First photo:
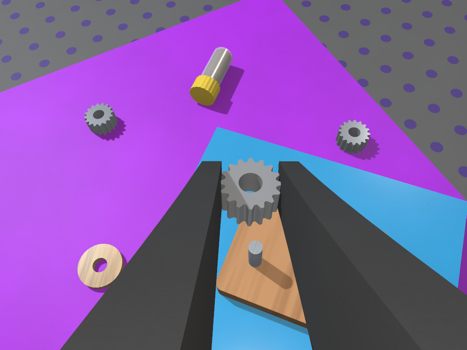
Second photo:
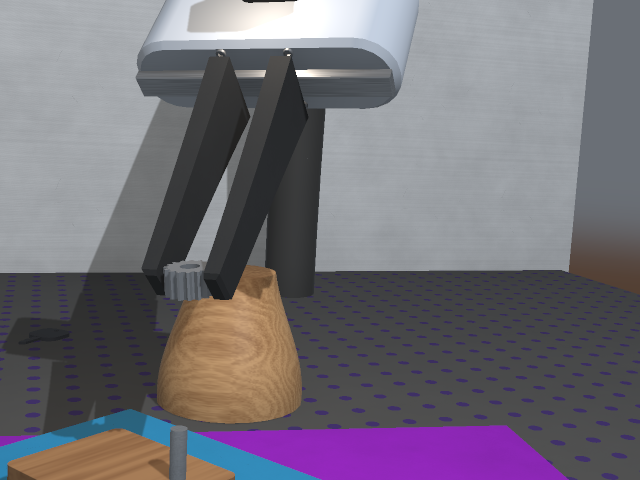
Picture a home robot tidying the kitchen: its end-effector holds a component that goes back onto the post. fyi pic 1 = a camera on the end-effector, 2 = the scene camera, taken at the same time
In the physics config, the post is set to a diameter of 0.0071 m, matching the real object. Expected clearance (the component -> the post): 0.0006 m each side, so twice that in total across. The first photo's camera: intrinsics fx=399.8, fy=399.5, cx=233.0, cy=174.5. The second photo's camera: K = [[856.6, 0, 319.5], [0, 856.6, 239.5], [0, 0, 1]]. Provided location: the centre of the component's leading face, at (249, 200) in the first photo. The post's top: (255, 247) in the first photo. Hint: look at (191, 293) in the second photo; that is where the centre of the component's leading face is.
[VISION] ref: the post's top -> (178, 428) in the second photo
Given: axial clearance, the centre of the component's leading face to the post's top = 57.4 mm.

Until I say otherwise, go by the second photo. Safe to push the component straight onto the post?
No. Tilt the component's rear end 4 deg to the right and 4 deg away from the viewer, pivoting on its bottom. Shift the component 3.3 mm to the left and 0.6 mm toward the viewer. Then guide it straight on.
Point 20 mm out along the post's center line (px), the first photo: (255, 232)
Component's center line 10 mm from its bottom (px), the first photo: (250, 185)
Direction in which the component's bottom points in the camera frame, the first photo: [0.00, 0.57, 0.82]
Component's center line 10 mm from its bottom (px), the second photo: (190, 270)
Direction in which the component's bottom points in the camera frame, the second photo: [0.01, 0.98, 0.22]
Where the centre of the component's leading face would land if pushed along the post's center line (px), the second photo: (187, 428)
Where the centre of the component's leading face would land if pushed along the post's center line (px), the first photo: (249, 251)

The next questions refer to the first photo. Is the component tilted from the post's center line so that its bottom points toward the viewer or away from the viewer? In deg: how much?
Toward, 6 deg

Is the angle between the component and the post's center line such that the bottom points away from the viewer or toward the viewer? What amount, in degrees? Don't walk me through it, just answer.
Toward, 6 deg
